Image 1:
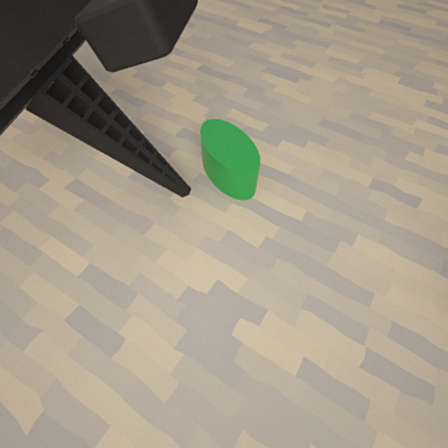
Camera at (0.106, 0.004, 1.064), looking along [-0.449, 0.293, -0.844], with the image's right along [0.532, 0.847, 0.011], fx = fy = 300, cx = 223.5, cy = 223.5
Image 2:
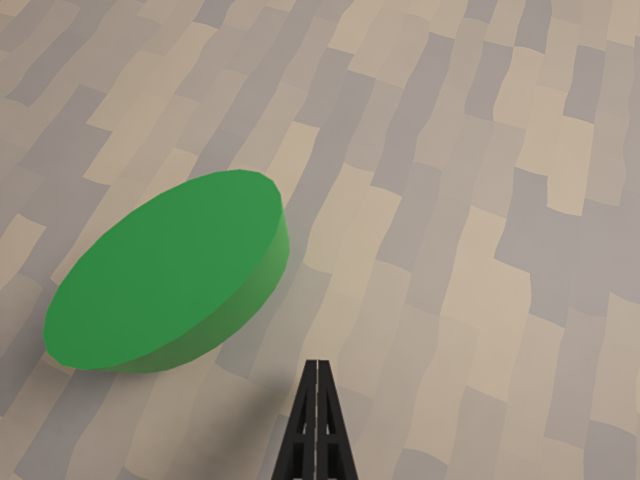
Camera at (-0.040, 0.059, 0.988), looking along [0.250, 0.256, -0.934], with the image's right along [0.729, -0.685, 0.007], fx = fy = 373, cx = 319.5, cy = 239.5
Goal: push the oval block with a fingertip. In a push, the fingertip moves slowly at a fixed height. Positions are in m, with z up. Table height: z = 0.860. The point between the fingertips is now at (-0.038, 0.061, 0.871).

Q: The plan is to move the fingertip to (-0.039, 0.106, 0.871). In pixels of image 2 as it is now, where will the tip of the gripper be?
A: (219, 266)

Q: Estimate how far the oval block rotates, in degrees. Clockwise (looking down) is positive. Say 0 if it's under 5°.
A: -25

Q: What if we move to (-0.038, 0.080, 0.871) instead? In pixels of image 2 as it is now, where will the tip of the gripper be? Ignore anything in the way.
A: (274, 323)

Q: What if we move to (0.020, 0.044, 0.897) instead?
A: (527, 258)

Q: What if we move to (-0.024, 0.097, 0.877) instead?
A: (270, 250)
